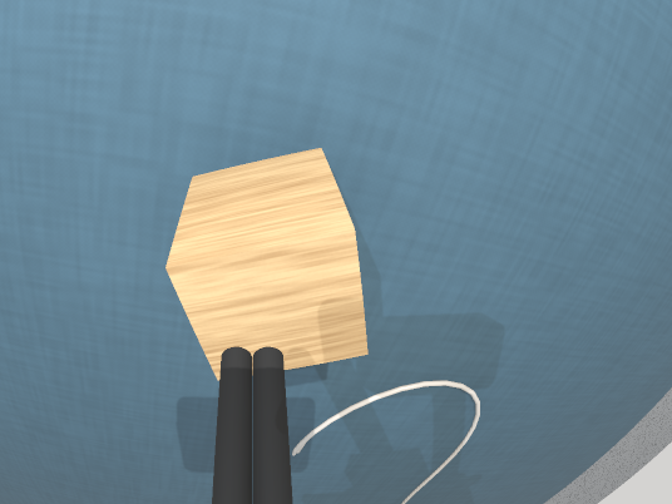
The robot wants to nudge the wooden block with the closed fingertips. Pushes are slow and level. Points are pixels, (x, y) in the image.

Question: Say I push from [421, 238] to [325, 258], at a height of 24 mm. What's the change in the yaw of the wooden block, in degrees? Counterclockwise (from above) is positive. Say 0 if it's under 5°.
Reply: -11

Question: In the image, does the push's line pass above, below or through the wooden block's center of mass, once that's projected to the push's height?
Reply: Below it

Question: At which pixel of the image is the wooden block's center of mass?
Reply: [273, 257]

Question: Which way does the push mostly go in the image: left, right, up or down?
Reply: left
